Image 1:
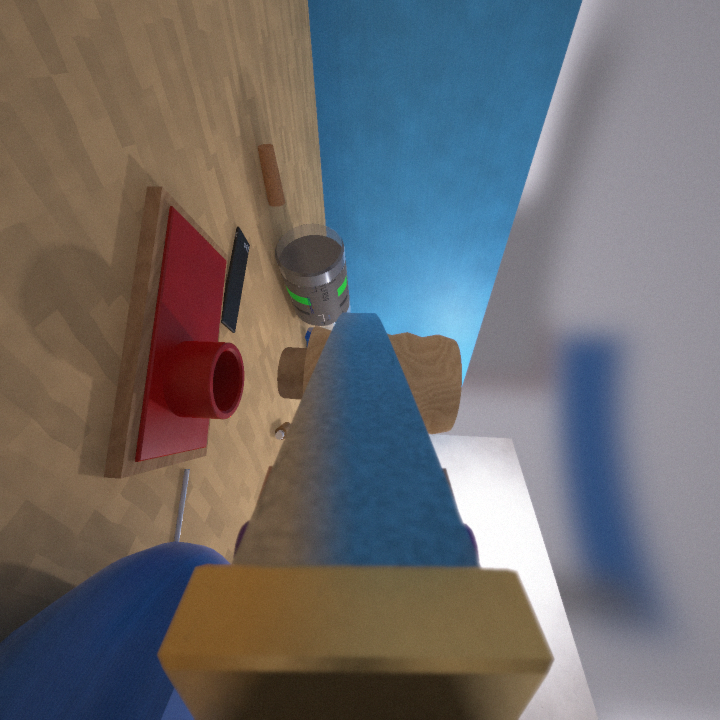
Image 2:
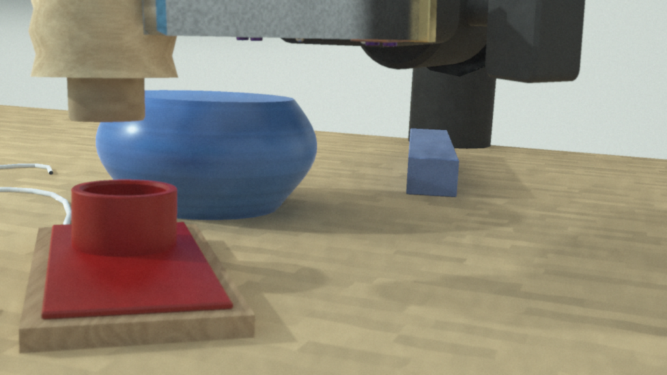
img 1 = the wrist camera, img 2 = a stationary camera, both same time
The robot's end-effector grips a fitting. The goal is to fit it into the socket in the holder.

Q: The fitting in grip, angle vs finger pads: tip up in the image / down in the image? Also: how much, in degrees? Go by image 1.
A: up, 2 degrees
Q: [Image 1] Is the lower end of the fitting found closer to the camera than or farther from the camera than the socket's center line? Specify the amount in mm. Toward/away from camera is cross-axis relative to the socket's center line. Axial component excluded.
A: farther, 6.1 mm
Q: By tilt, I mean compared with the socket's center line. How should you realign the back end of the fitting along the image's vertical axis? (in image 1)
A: Tilt it up
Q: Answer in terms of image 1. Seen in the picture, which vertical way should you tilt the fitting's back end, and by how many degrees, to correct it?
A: Up, 2°
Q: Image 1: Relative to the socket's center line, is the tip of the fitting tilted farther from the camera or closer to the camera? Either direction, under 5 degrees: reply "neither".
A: neither
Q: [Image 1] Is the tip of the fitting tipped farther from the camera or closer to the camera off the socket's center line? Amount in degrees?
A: closer, 1 degree
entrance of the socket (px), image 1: (229, 380)
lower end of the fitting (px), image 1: (284, 372)
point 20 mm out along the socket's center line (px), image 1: (274, 382)
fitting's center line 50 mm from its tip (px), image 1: (396, 381)
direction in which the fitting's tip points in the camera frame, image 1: [-1.00, -0.08, 0.04]
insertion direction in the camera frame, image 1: [-1.00, -0.04, 0.06]
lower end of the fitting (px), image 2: (107, 119)
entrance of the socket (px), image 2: (125, 187)
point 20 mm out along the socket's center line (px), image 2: (125, 125)
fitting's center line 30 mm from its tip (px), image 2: (104, 21)
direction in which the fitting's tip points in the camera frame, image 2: [-0.01, 0.99, 0.15]
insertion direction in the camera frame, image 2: [-0.04, 0.98, 0.17]
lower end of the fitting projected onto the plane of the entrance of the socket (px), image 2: (107, 190)
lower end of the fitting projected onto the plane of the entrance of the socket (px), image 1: (235, 370)
